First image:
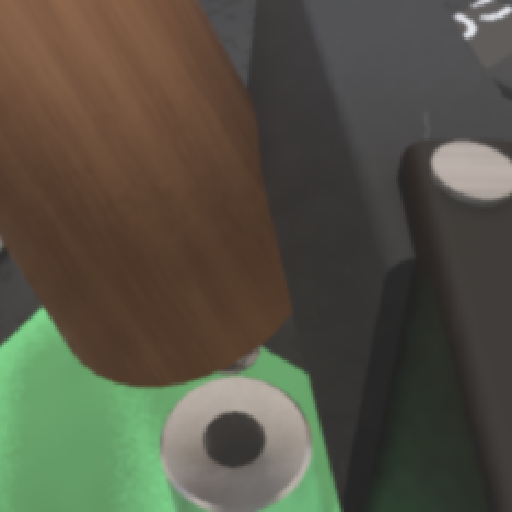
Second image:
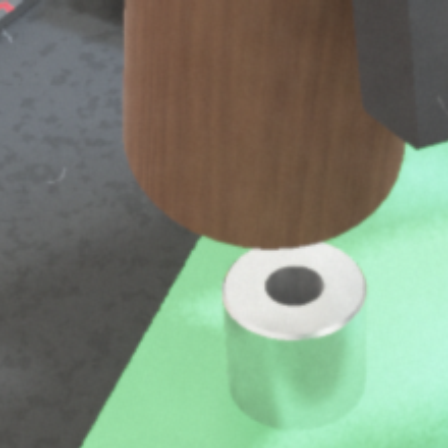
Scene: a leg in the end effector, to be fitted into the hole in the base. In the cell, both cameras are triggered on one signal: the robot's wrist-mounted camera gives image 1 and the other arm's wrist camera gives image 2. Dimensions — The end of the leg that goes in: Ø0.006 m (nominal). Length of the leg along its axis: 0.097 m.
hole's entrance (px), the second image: (294,285)
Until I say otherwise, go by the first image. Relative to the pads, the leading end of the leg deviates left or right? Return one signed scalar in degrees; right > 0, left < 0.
26.5
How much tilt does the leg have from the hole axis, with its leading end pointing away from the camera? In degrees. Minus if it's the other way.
-1.3
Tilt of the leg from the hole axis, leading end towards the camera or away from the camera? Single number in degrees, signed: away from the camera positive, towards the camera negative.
-1.3
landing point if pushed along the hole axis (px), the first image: (248,410)
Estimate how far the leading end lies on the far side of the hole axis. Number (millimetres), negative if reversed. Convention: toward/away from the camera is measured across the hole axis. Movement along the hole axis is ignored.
3
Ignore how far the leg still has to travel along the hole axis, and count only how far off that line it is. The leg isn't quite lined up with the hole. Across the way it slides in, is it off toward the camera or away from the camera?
away
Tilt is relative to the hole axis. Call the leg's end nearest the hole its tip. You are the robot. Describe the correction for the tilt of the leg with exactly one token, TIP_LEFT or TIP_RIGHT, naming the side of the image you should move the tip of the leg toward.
TIP_LEFT
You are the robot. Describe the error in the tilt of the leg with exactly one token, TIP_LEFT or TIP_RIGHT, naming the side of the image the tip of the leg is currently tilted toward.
TIP_RIGHT
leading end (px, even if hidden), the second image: (257,218)
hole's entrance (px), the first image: (234,438)
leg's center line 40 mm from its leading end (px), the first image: (63,58)
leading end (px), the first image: (235,351)
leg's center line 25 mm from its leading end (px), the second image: (272,49)
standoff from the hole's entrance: 9 mm
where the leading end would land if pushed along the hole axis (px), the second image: (260,283)
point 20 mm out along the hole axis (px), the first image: (202,300)
